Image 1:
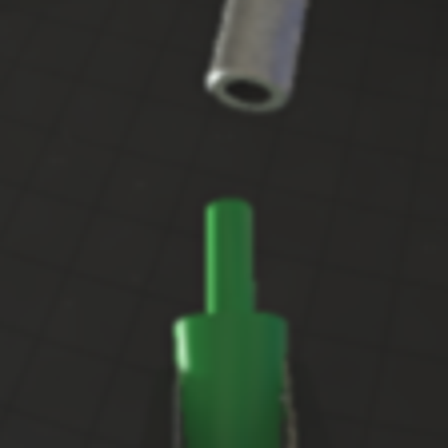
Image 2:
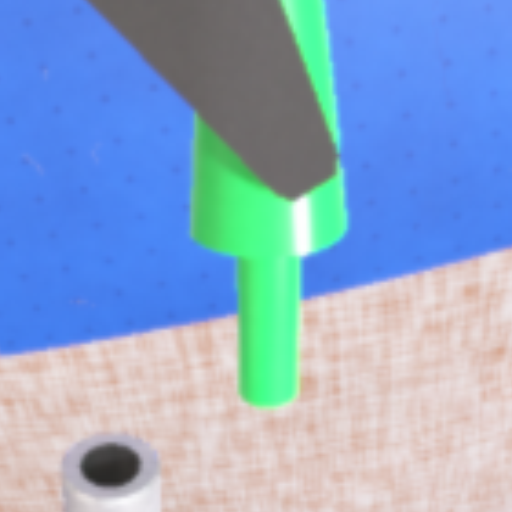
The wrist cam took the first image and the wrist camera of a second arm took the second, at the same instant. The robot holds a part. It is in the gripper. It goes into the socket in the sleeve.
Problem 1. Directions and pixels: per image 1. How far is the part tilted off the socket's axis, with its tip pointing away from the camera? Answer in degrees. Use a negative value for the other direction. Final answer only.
3
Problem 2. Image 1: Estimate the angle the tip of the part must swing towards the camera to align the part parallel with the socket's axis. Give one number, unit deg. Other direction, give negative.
3
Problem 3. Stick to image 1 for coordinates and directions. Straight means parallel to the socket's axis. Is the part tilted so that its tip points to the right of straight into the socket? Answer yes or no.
no
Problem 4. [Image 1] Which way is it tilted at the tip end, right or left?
left
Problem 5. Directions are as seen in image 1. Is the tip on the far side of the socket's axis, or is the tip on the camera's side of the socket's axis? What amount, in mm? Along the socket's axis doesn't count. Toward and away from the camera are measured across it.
13.6 mm to the far side
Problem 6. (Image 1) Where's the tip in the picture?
[229, 208]
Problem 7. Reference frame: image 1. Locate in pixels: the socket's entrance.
[248, 92]
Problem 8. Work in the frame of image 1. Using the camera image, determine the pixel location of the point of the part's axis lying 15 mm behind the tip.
[231, 324]
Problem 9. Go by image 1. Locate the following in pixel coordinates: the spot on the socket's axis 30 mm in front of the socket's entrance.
[191, 345]
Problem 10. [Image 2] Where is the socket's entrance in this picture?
[110, 465]
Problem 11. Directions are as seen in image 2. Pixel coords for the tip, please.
[267, 392]
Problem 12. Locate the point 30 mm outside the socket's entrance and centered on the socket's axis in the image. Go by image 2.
[98, 186]
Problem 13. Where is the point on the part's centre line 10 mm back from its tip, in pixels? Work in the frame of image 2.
[268, 288]
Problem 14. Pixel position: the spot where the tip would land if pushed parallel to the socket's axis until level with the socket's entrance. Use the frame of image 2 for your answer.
[259, 462]
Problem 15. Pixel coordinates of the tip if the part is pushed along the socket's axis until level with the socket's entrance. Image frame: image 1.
[243, 142]
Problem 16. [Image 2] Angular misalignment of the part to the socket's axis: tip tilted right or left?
Right
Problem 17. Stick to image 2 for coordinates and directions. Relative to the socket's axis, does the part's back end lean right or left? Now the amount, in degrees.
3° left
